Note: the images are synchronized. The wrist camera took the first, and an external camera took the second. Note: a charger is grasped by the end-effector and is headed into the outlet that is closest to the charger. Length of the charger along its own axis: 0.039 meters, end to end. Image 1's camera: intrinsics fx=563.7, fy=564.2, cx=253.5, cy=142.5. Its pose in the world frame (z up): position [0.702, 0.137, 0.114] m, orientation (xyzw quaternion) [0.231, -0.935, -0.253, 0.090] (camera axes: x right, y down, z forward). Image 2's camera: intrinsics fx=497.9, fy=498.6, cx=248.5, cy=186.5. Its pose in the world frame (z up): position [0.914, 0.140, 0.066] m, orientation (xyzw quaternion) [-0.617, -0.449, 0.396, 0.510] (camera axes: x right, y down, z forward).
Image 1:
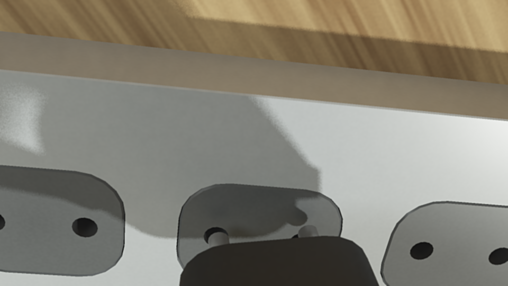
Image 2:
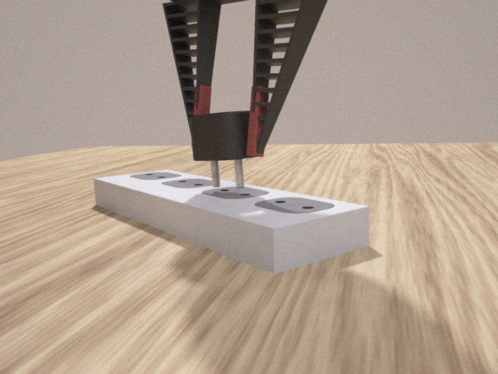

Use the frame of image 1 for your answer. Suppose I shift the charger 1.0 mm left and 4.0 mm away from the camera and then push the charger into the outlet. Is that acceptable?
No. Tilt the charger's rear end 4 degrees left, pivoting on its leading end. Turn it 8 degrees clockwise, as seen from its rear end. Then make that move, and slide it straight in.
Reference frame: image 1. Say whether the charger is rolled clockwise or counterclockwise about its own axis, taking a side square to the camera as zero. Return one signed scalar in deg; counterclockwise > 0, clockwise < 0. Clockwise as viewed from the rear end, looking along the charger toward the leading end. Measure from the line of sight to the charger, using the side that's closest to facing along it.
-10
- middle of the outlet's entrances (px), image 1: (259, 239)
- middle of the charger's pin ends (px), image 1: (263, 235)
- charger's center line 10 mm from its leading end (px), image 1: (270, 268)
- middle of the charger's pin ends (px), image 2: (228, 187)
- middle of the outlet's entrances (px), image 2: (234, 192)
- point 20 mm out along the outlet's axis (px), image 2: (233, 155)
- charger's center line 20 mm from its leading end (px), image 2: (225, 149)
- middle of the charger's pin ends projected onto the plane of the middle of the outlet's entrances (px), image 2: (228, 193)
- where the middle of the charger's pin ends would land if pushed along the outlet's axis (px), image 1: (262, 225)
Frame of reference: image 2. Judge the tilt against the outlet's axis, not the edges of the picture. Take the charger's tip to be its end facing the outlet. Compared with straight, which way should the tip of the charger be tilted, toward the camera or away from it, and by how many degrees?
Away from the camera, 3°
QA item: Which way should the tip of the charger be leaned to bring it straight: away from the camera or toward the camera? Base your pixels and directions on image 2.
The tip should be leaned 3° away from the camera.
